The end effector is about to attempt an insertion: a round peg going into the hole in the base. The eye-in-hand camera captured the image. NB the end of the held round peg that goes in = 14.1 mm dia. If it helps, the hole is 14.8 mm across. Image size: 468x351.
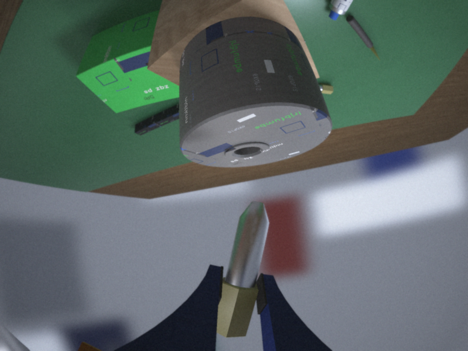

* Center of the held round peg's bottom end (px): (257, 202)
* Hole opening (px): (247, 152)
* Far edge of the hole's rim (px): (248, 156)
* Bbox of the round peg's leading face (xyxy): [251, 201, 263, 204]
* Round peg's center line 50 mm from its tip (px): (234, 304)
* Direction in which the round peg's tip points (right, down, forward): [0.22, -0.94, 0.28]
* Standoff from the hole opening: 29 mm
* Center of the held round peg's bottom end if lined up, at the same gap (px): (254, 204)
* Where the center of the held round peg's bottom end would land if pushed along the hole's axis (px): (249, 145)

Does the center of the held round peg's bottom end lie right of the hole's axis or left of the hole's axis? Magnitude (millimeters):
Right, 2 mm

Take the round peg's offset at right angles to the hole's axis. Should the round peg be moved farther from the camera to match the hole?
Yes

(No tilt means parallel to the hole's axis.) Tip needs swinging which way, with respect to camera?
Toward the camera.

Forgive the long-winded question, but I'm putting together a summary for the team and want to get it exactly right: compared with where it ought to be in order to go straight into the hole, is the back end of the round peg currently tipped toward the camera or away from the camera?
Toward
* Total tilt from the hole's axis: 20°
